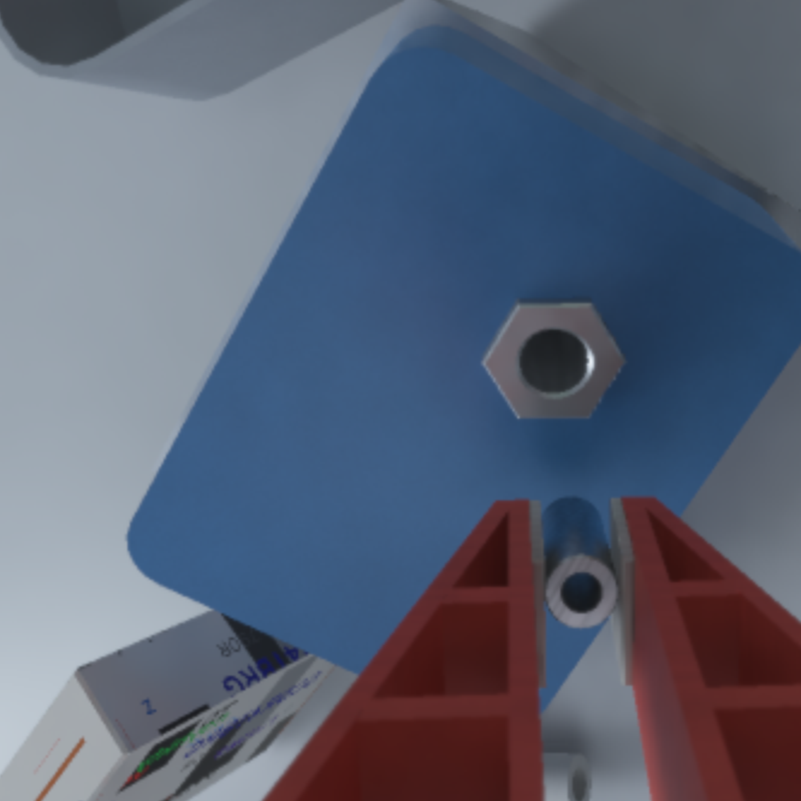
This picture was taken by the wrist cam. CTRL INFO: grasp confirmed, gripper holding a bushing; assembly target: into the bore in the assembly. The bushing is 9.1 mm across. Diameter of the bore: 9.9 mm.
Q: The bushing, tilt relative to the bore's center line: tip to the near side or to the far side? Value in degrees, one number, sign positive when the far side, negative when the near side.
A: 13.0
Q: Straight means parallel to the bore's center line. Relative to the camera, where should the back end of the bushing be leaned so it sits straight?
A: Away from the camera
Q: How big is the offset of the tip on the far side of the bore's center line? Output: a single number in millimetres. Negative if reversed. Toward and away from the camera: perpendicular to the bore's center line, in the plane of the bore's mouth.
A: 22.0
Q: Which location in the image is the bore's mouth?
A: (554, 363)
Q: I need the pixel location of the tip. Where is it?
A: (570, 528)
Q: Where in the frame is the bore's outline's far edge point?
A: (557, 394)
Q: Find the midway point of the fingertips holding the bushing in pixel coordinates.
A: (575, 557)
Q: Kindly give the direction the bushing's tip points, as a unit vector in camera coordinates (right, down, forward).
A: [-0.02, -0.05, 1.00]
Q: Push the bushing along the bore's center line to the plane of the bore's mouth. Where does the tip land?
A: (567, 498)
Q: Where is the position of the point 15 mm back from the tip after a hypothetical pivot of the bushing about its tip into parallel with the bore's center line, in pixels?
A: (578, 597)
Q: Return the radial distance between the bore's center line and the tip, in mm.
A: 22.0
